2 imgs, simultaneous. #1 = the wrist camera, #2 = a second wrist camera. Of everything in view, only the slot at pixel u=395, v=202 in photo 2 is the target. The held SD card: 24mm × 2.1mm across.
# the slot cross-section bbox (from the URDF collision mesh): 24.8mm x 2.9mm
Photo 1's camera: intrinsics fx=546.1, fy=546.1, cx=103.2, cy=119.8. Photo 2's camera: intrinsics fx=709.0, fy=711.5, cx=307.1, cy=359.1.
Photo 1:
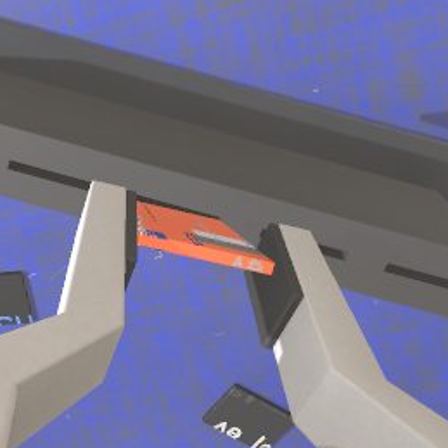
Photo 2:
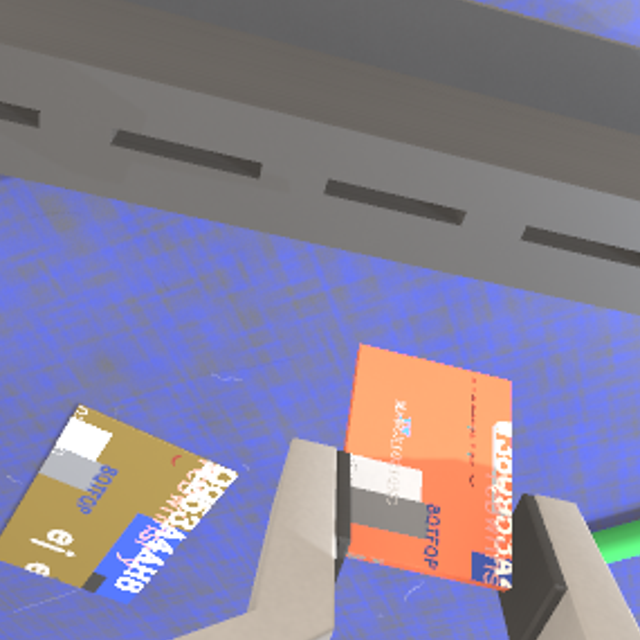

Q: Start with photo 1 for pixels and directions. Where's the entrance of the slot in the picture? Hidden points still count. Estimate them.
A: (178,210)
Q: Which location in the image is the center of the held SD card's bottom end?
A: (166,212)
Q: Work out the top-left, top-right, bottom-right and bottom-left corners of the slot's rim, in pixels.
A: (136,194), (223,218), (219,226), (133,203)
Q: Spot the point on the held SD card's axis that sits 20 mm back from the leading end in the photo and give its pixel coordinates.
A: (187,235)
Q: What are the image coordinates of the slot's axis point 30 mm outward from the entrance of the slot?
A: (183,278)
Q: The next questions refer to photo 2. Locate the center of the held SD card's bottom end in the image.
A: (434,365)
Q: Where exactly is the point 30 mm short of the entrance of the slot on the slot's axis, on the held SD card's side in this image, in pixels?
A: (416,298)
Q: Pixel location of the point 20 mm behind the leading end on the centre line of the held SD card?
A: (426,485)
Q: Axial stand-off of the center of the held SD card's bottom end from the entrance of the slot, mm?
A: 26.4 mm
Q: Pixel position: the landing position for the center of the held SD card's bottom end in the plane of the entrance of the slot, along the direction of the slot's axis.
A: (414,275)
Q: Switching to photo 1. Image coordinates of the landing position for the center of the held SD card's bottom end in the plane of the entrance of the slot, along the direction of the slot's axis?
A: (164,162)
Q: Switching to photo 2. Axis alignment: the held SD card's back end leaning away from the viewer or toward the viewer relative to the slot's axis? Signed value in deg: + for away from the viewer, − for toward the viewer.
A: 16
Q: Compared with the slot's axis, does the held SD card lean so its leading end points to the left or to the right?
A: Right
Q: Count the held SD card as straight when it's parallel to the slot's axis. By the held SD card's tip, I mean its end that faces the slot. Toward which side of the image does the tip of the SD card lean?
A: Right
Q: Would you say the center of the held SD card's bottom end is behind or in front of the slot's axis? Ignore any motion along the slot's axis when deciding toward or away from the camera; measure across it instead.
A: Behind
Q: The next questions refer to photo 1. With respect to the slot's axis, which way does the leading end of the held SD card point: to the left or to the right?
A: Left
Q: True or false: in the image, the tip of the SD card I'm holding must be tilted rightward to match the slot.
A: True
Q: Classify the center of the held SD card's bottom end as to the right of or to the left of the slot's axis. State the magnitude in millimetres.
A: 2.8 mm left
